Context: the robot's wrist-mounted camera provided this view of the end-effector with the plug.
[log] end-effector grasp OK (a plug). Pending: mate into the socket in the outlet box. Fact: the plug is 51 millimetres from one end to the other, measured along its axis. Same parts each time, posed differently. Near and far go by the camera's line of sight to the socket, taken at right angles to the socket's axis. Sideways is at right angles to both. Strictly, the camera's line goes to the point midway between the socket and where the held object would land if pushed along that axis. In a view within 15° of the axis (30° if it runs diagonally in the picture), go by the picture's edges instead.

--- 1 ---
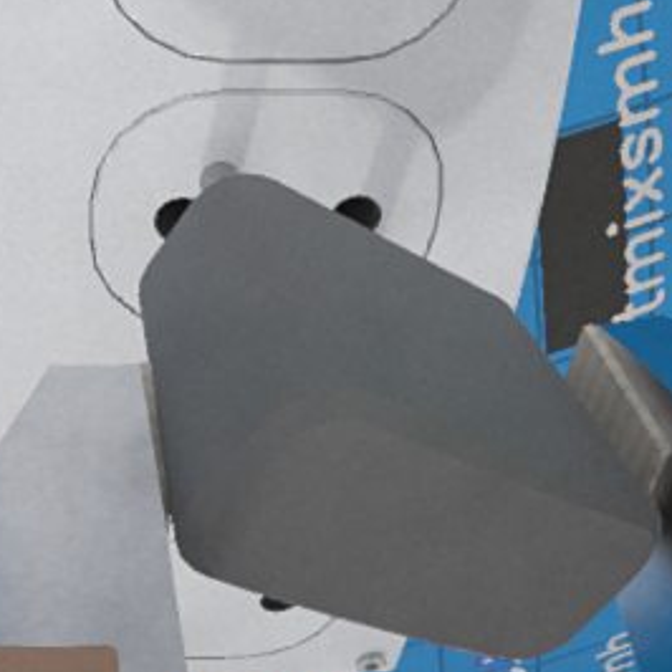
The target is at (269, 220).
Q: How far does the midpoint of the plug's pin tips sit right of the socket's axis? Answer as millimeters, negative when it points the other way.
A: 2.4
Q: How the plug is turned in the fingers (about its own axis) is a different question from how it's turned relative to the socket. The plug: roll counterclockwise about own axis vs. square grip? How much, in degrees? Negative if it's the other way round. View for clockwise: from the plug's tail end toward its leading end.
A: -30.5
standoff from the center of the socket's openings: 0.3 mm

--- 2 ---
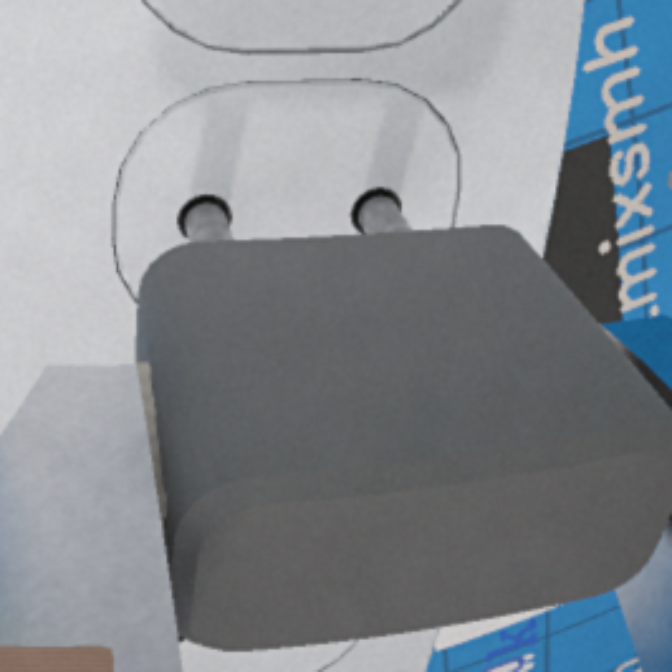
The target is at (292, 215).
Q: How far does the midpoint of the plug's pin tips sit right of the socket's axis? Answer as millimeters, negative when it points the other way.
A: 0.0
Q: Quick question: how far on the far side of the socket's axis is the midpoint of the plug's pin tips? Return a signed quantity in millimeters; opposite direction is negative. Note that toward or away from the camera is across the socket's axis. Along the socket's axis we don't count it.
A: 0.0
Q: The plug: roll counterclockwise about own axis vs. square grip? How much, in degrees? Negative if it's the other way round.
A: 0.0
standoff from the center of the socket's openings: 0.2 mm

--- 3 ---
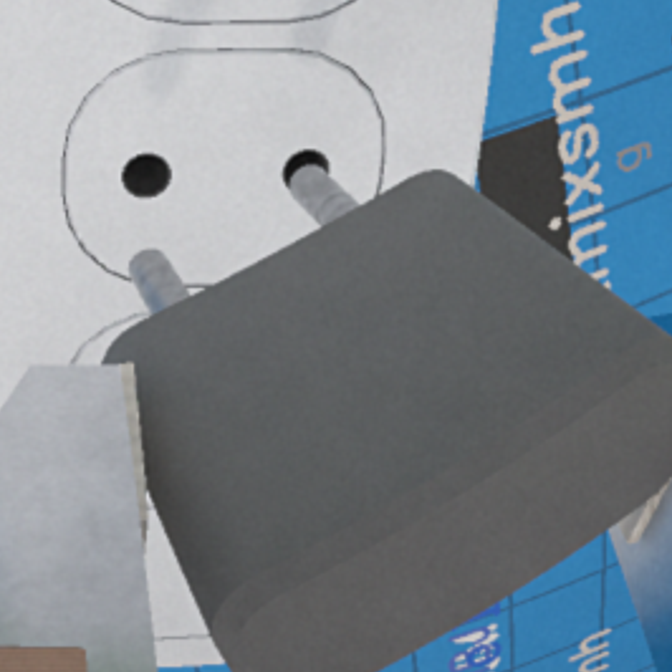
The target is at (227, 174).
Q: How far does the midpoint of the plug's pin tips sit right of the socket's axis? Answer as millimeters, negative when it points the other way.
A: -1.9
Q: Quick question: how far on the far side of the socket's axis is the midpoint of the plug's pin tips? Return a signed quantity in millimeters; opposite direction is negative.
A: -0.8
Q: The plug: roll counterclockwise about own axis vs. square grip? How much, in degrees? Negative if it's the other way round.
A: 23.6
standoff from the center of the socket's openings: 12.5 mm

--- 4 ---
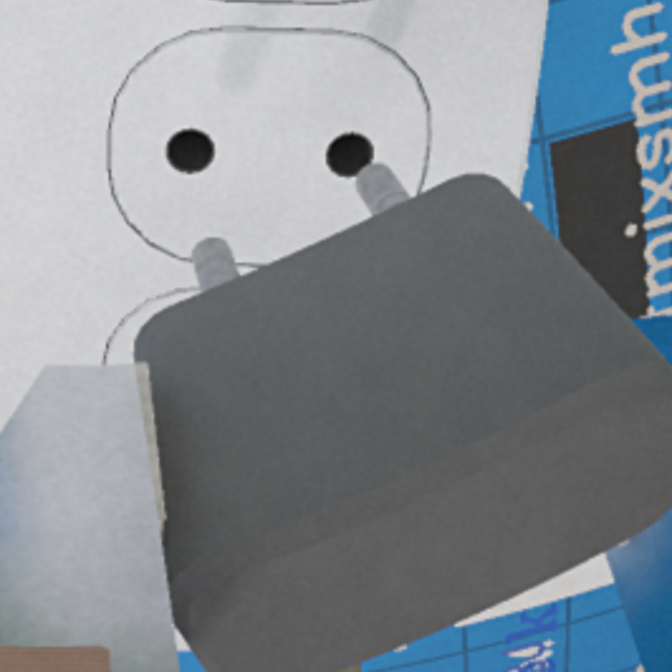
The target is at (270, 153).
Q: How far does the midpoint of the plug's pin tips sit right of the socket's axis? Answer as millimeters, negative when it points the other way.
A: 1.2
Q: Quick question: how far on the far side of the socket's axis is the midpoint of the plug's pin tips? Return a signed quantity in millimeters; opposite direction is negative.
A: 2.1
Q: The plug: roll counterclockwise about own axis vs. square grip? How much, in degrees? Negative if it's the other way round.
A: 25.0
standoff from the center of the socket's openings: 12.8 mm

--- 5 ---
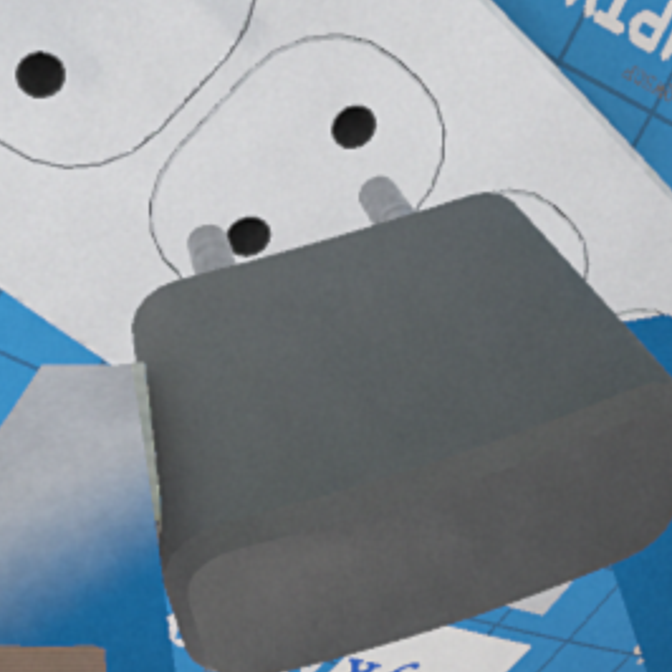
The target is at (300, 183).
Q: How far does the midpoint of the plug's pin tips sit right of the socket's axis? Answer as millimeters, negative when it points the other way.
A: -2.6
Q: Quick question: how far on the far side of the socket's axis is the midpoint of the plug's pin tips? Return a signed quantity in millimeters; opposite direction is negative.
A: -5.8
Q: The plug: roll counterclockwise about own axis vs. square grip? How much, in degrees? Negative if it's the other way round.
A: 15.0
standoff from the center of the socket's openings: 16.3 mm

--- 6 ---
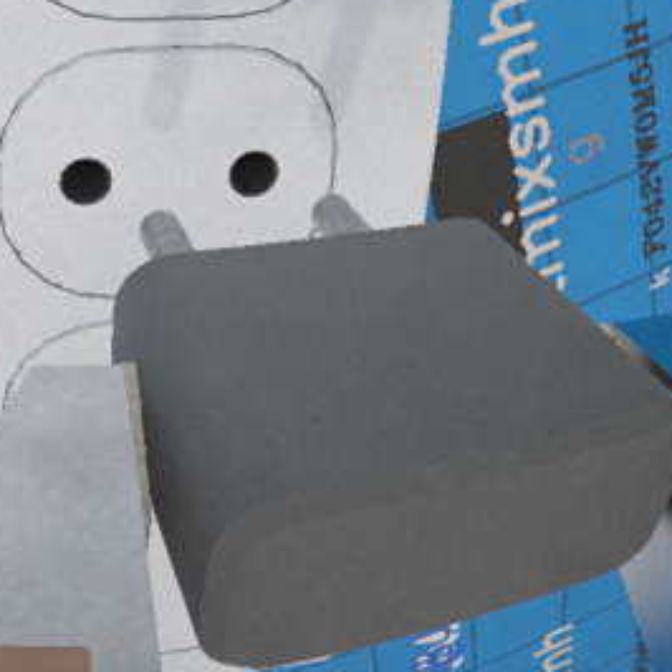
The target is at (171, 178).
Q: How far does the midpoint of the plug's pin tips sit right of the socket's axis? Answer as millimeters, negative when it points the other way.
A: 5.4
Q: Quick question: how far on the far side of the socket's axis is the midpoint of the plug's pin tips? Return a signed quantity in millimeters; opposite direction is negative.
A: 4.3
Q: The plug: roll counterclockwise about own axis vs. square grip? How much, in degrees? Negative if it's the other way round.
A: 0.0
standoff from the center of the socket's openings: 7.7 mm

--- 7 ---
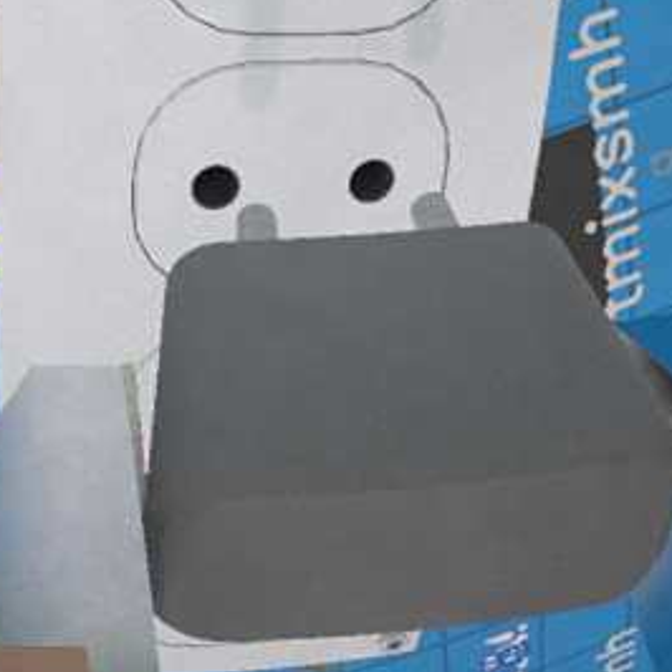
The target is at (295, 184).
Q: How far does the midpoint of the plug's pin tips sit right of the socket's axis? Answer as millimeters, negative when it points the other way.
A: 3.2
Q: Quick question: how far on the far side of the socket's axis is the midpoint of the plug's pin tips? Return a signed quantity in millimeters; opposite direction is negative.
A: 0.0
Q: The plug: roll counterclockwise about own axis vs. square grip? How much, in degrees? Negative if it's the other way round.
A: 5.0
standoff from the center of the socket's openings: 11.2 mm

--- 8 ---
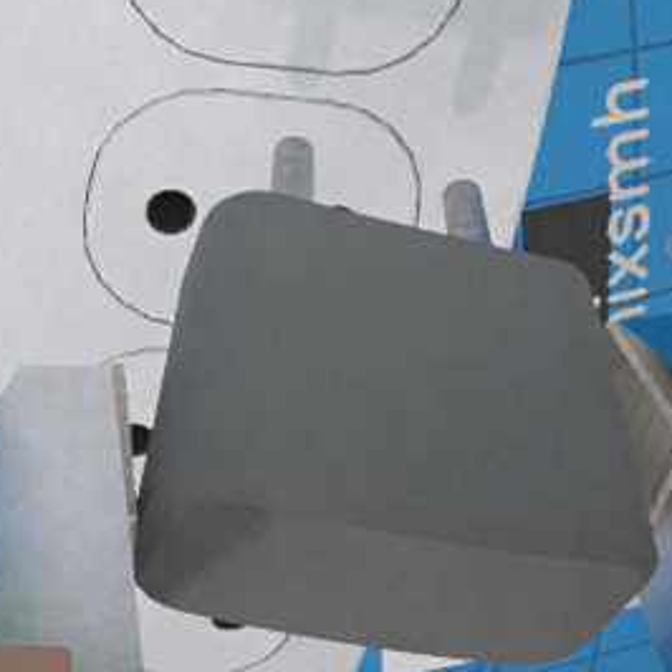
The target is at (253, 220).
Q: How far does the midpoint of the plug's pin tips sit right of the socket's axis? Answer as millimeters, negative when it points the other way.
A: 14.6
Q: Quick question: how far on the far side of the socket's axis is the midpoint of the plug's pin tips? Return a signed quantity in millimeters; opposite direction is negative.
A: -4.6
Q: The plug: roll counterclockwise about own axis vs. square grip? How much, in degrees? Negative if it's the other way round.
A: -10.8
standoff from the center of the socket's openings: 6.9 mm
